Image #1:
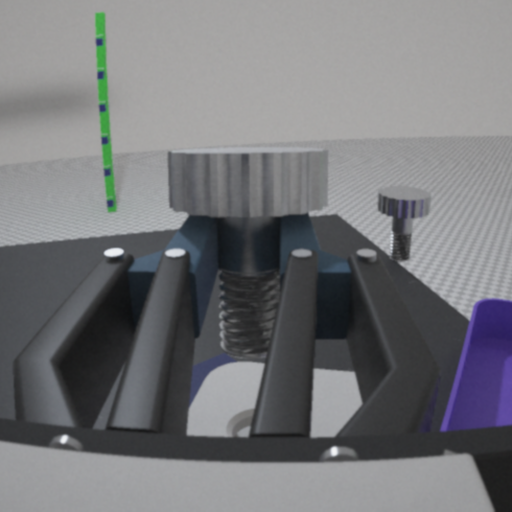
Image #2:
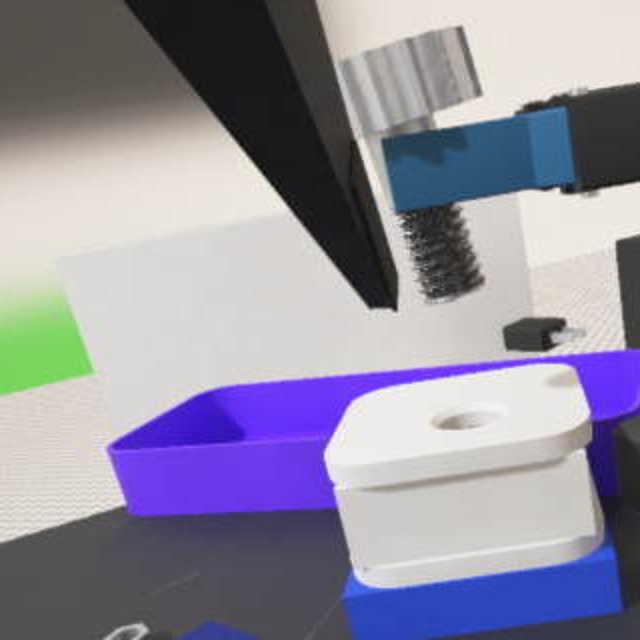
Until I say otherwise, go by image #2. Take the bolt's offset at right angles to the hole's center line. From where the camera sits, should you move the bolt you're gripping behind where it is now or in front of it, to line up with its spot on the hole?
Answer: Behind
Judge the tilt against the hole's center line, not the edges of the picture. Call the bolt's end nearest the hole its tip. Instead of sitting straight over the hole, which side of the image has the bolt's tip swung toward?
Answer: Right
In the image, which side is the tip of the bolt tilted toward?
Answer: Right
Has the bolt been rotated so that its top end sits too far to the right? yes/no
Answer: no
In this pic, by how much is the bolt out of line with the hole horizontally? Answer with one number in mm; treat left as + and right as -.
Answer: -2.5 mm
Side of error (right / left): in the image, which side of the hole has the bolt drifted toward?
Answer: Right
